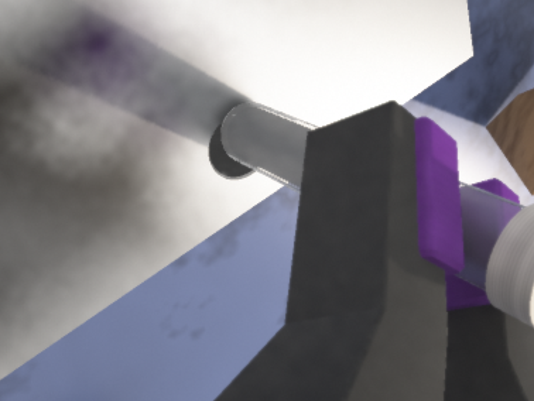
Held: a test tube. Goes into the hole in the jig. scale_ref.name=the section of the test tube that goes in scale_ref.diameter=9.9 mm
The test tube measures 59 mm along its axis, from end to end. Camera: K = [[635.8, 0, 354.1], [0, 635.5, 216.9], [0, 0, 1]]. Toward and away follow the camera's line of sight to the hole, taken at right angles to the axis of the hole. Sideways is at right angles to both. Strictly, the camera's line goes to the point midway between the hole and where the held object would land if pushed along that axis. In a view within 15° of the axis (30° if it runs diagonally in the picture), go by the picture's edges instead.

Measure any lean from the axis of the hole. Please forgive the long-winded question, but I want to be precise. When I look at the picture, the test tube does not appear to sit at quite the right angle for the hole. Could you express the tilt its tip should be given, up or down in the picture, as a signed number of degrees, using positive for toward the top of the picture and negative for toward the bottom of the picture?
+3.6°
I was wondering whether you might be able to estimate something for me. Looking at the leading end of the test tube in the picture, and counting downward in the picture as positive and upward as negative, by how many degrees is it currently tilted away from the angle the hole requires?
+3.6°
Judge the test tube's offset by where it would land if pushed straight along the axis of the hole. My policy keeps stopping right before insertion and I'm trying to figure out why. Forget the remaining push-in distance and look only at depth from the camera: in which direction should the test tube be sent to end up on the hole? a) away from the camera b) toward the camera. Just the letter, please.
a
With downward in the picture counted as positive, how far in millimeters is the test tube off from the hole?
-3 mm
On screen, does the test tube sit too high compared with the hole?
Yes
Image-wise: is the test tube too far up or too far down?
Too far up
